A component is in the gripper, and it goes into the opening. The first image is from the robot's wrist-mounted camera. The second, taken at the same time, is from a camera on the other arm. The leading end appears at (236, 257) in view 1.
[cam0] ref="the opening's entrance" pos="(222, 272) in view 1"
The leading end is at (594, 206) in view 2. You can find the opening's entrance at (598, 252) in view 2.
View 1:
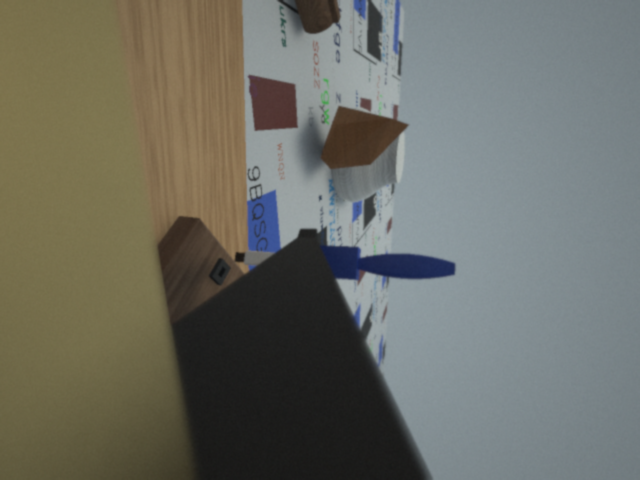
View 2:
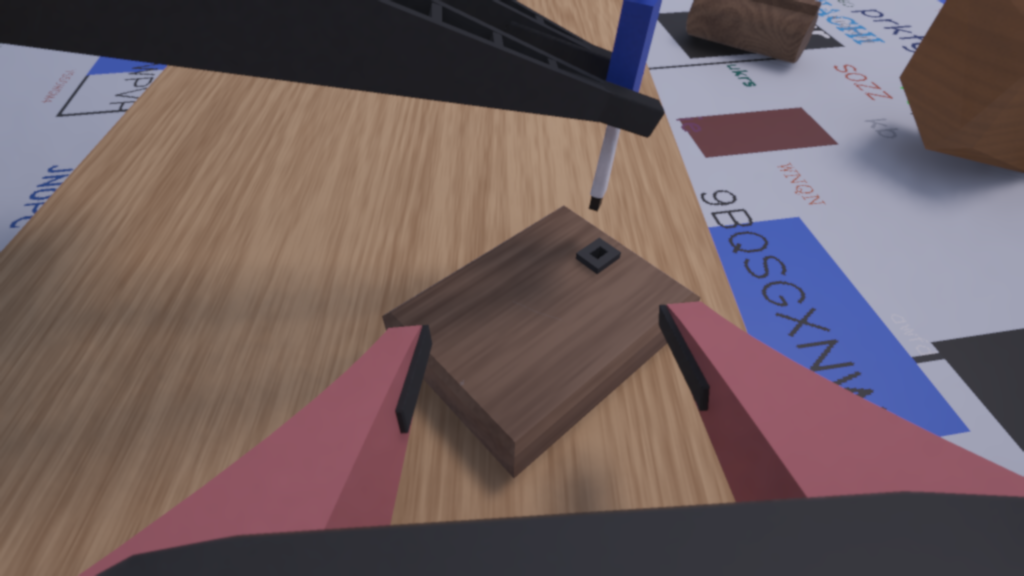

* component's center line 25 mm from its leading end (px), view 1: (288, 260)
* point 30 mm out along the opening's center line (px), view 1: (278, 282)
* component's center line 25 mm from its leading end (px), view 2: (614, 125)
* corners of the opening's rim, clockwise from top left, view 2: (589, 253), (600, 246), (608, 251), (597, 259)
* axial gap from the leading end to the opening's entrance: 9.5 mm
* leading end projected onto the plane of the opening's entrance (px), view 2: (591, 231)
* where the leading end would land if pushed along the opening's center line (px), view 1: (219, 254)

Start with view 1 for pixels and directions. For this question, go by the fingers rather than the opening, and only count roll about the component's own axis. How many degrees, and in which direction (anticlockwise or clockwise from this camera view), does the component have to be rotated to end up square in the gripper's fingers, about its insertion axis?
27°, anticlockwise

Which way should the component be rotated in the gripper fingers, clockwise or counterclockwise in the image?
Counterclockwise

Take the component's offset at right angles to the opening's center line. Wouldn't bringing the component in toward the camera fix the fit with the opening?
No

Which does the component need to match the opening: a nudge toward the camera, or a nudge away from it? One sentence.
It needs a nudge away from the camera.

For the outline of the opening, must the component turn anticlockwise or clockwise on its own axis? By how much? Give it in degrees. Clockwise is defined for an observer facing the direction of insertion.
26° clockwise

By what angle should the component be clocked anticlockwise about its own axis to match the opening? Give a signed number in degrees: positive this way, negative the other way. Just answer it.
-26

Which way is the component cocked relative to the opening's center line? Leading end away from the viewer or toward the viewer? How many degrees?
3° toward

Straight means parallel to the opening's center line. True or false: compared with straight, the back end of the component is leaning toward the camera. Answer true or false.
false

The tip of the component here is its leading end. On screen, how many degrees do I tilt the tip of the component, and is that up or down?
5°, up

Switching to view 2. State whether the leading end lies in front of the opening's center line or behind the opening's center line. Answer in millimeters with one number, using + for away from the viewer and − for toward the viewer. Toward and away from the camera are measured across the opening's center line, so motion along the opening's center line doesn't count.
8.4

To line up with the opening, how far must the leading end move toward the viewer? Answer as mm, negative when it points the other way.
8.4
